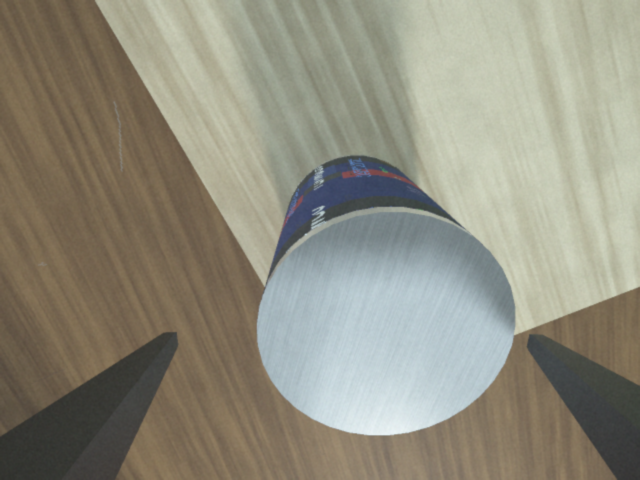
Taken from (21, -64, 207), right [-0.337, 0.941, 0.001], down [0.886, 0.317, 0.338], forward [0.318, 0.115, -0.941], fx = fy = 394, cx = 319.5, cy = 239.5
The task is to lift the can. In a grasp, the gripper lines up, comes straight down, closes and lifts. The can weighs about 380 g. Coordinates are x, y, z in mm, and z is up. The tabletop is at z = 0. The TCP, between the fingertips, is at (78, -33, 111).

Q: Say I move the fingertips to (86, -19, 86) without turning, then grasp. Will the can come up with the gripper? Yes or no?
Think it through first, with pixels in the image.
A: Open fingertips: (237, 326) and (517, 328)
Their height above the table: 86 mm
Way in: clear.
The fingers overlap it by 24 mm from their tips.
Width at the pads: 71 mm
Once gripped, the pads press on it about 10° from head-on.
Weight: about 380 g
Center of mass: (364, 261), 12 mm horizontally from the middle of where it's gripped
The pads can hold that.
Answer: Yes

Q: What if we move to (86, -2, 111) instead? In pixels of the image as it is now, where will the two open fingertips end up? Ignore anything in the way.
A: (273, 389) and (605, 391)

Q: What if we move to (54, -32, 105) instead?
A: (208, 257) and (564, 260)

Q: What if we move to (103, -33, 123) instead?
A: (142, 435) and (504, 437)

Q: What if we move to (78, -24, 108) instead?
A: (211, 341) and (550, 343)
